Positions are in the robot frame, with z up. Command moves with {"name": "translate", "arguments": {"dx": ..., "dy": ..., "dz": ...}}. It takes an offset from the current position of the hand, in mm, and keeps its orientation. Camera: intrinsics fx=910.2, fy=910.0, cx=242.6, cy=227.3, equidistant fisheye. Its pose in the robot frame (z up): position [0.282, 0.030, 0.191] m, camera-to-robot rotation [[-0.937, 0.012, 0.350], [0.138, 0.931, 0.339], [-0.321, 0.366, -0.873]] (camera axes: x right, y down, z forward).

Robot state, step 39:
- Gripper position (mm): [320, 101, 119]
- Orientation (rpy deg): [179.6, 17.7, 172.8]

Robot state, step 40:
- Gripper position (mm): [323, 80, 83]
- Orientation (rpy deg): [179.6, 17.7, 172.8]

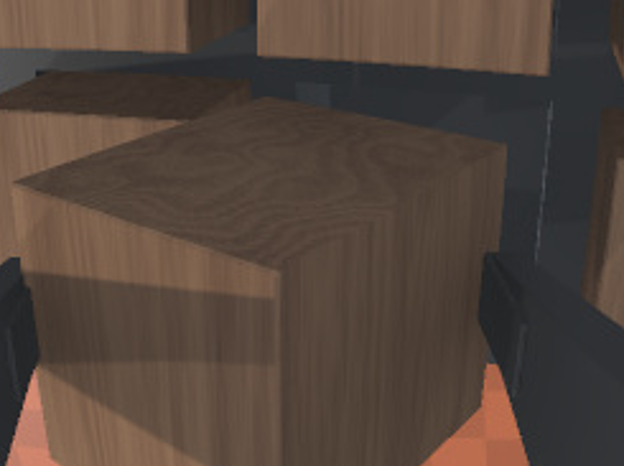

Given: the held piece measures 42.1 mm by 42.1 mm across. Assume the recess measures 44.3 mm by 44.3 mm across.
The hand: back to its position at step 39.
{"name": "translate", "arguments": {"dx": -3, "dy": 21, "dz": 36}}
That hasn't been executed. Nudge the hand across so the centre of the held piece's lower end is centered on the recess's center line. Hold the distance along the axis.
{"name": "translate", "arguments": {"dx": -3, "dy": 2, "dz": 0}}
